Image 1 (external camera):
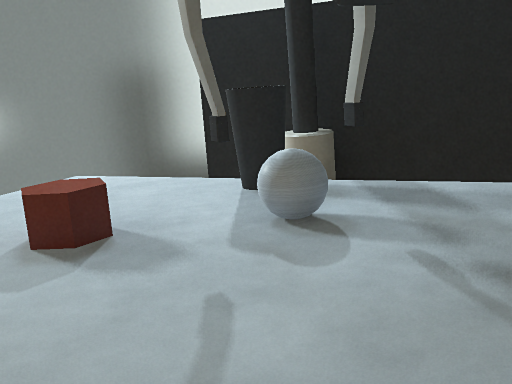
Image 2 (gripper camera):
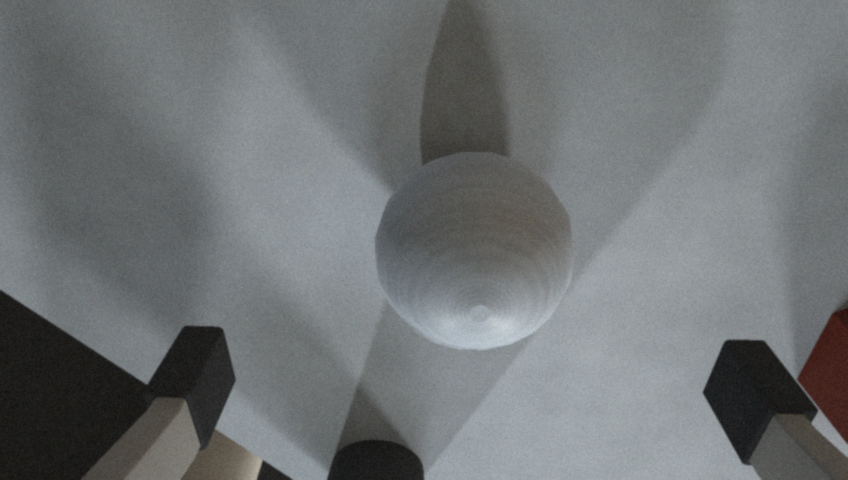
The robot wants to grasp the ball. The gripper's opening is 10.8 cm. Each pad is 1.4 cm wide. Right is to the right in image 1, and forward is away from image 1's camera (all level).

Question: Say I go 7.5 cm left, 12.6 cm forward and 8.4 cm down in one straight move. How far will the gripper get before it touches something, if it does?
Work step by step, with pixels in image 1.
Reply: Path of the gripper's tip: (290, 132) to (216, 207)
Height above the table: 6.8 cm to -1.7 cm
After 12.4 cm, a finger hits the cup at (283, 85).
Answer: About 12.4 cm
